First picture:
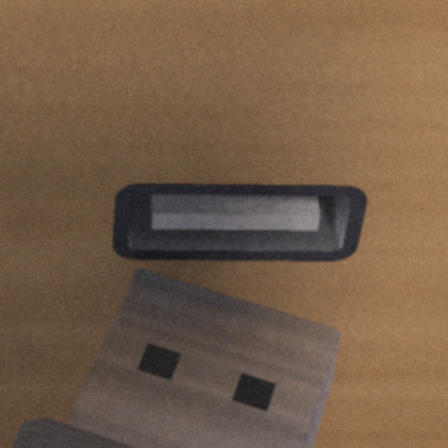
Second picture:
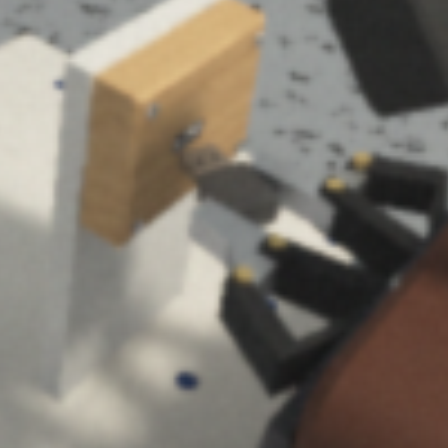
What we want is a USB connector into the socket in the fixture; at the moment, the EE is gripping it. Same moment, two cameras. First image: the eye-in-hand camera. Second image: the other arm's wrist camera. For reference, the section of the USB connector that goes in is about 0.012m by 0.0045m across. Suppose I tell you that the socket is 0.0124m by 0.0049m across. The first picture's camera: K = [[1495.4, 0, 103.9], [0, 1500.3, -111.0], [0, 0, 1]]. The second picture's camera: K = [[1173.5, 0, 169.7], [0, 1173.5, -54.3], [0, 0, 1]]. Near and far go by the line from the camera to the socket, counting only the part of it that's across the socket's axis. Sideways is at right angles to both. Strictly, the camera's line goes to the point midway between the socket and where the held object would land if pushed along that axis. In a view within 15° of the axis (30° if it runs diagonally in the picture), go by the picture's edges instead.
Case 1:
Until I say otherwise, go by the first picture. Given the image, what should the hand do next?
Swing the USB connector's tail end 21.1 deg right and 4.6 deg to the far side, pivoting on its leading end. Move the USB connector 1 mm right and 4 mm to the near side. Then guide it straight in.
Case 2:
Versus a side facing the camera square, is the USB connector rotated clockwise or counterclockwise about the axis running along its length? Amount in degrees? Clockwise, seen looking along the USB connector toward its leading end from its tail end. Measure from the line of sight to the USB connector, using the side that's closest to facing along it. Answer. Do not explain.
Counterclockwise, 9.5 deg
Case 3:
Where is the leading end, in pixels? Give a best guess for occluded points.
(234, 320)
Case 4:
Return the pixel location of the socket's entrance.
(238, 223)
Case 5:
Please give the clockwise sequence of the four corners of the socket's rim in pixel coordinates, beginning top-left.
(131, 193), (352, 195), (341, 251), (127, 249)
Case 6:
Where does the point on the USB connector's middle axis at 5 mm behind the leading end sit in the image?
(208, 391)
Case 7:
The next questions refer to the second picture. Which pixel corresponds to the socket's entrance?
(188, 136)
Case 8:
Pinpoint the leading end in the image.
(195, 154)
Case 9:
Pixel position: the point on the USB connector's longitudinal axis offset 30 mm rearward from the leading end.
(256, 217)
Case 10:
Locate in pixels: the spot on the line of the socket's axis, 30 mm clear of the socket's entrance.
(277, 184)
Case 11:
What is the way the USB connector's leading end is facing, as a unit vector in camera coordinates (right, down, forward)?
[-0.52, -0.43, 0.74]
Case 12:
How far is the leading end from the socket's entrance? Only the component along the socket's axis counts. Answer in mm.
3 mm
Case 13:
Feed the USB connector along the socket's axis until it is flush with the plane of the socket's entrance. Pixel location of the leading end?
(186, 149)
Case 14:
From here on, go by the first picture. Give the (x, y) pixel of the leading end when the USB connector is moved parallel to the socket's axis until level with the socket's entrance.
(230, 271)
